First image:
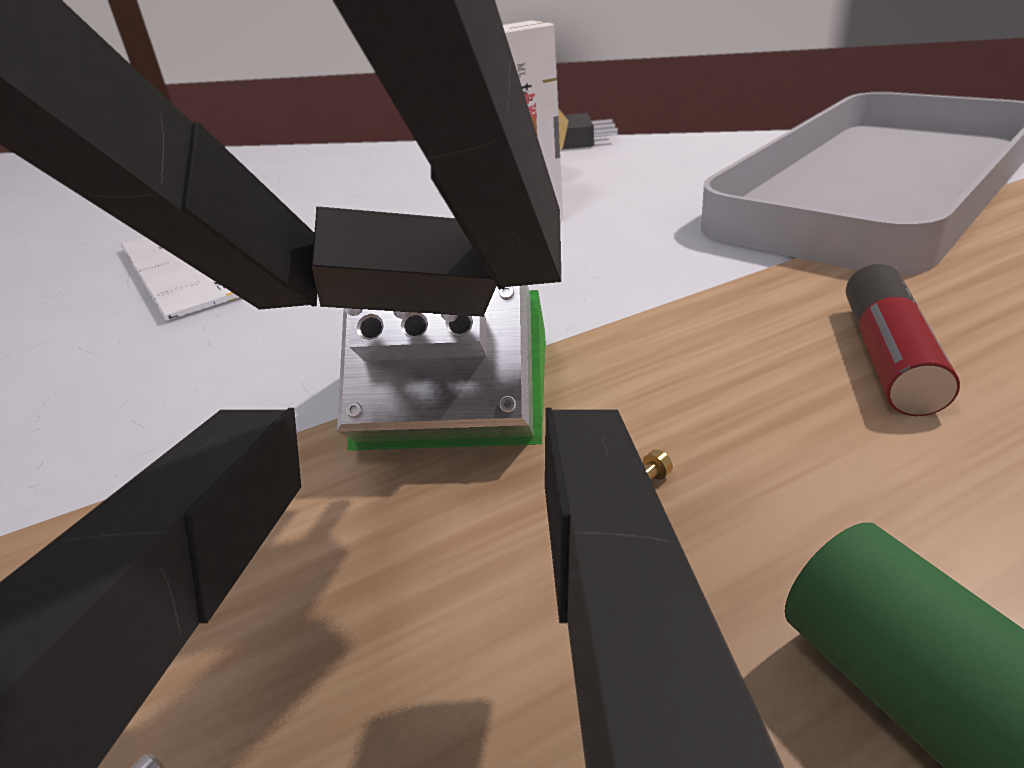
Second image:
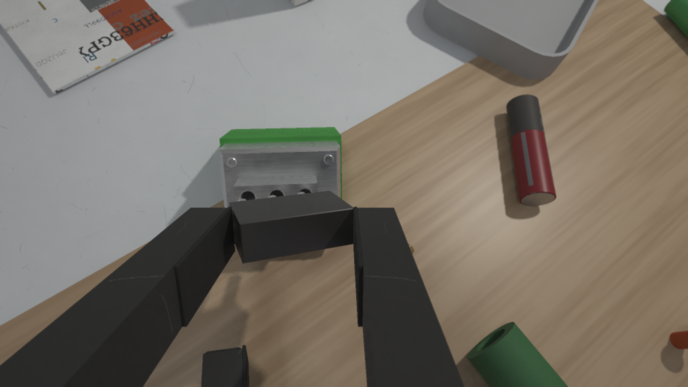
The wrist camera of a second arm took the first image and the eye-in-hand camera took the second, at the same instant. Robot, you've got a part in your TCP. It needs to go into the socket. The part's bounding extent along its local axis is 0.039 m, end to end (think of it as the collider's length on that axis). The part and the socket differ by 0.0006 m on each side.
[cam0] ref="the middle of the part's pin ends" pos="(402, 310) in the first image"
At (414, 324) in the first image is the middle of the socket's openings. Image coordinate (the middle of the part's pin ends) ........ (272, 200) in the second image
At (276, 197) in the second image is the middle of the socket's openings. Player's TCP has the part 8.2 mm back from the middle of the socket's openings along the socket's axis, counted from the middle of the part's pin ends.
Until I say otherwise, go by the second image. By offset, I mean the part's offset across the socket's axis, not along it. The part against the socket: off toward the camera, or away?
toward the camera
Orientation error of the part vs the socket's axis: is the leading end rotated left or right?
Left
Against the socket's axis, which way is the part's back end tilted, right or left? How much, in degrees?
Right, 16°
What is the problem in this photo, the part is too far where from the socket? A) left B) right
A
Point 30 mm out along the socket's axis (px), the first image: (382, 278)
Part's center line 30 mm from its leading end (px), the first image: (407, 260)
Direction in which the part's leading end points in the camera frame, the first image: [-0.19, 0.25, 0.95]
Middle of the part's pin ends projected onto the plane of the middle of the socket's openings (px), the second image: (273, 195)
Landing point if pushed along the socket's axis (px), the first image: (410, 321)
